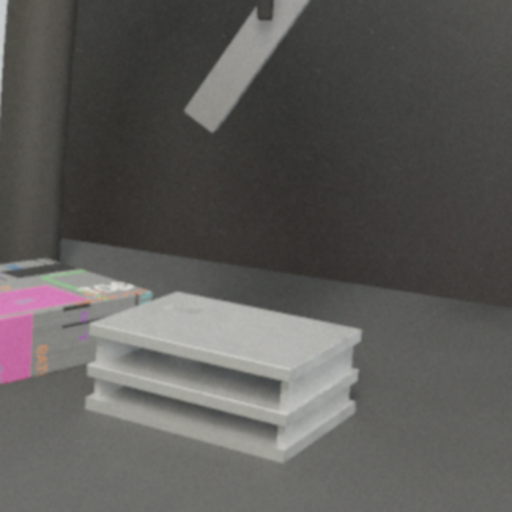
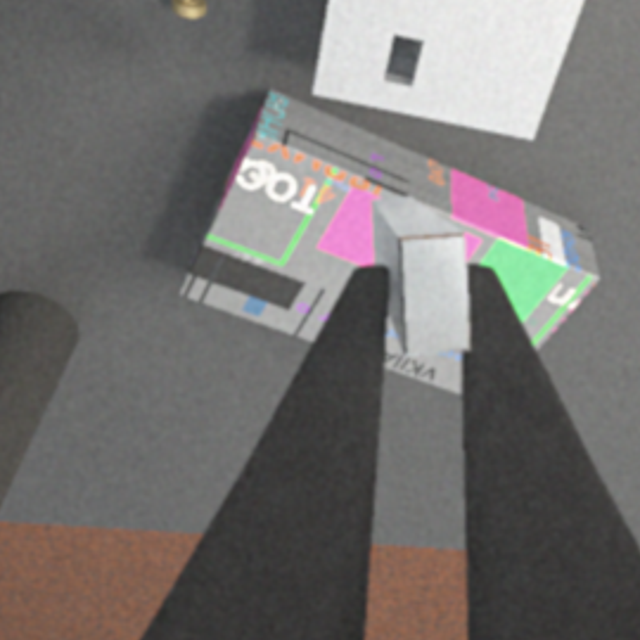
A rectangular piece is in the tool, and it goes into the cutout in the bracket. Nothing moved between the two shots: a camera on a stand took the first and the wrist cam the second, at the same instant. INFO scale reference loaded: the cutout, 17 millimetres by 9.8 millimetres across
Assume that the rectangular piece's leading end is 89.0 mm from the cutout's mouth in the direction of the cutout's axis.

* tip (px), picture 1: [200, 120]
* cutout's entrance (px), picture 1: [183, 309]
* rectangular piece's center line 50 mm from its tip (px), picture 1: [262, 33]
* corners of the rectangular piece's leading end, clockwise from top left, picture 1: [184, 111], [190, 108], [216, 128], [211, 132]
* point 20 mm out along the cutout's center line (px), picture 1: [186, 267]
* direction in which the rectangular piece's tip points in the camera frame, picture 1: [-0.53, 0.75, 0.39]
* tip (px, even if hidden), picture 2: [392, 233]
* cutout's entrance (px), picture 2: [403, 61]
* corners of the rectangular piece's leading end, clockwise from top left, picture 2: [372, 200], [408, 198], [411, 265], [375, 268]
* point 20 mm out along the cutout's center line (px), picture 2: [400, 92]
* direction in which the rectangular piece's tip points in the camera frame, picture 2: [-0.14, -0.04, 0.99]
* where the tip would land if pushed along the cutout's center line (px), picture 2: [405, 53]
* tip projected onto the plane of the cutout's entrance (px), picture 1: [188, 310]

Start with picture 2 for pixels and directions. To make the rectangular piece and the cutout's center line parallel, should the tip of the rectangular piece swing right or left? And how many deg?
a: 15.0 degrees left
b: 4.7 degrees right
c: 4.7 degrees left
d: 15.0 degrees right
b

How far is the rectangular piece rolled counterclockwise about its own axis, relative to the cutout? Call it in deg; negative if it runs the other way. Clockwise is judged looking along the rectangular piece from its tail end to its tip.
13.9

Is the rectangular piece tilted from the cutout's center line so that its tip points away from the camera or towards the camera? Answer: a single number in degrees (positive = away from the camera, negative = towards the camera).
33.7

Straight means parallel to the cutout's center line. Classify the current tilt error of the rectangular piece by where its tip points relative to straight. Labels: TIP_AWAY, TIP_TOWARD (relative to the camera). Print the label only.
TIP_AWAY

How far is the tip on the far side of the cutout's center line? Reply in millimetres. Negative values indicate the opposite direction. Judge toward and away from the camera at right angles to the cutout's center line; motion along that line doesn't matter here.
-2.8

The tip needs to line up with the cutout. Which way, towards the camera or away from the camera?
away

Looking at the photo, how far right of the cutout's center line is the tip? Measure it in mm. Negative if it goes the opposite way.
0.5

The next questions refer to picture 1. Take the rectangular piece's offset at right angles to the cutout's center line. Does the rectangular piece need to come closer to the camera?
No.
